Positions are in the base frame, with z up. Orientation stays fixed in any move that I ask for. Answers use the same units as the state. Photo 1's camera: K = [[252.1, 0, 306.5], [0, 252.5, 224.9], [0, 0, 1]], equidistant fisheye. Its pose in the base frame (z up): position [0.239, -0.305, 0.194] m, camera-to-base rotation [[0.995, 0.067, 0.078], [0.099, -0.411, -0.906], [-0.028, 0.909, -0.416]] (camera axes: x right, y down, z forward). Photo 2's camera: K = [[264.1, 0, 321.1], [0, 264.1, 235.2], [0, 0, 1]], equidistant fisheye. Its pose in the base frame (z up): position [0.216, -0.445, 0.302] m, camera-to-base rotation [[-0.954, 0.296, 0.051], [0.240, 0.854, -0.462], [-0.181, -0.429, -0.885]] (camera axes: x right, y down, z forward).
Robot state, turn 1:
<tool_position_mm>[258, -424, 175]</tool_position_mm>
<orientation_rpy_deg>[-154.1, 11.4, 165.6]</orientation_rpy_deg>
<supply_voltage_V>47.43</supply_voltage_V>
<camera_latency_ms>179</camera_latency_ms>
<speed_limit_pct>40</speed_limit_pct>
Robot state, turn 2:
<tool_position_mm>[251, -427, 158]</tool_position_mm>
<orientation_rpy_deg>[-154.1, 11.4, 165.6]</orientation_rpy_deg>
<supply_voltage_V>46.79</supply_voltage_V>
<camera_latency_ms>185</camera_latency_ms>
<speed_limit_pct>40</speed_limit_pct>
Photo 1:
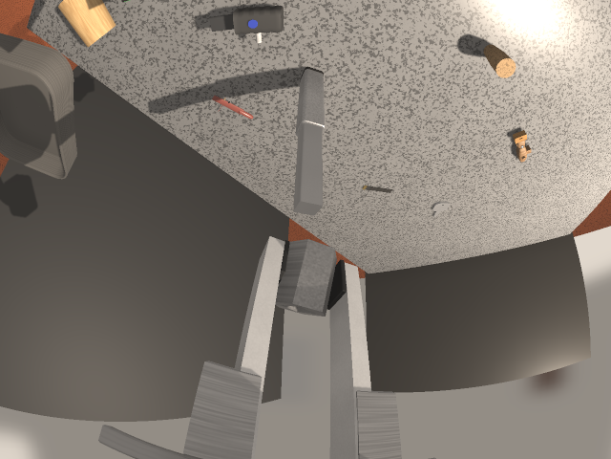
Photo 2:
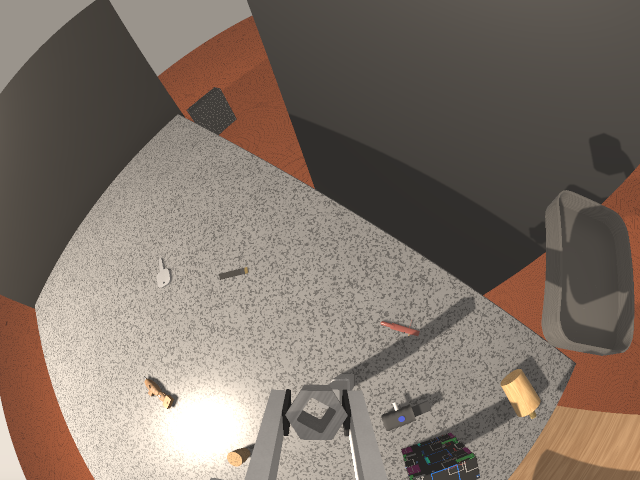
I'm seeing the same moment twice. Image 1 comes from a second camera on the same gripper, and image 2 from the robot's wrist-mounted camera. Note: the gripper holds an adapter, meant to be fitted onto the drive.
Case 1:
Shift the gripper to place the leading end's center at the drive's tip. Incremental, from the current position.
[-3, 1, -23]
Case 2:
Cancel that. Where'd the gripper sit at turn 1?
[258, -424, 175]
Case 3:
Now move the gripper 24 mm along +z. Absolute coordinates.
[251, -427, 182]
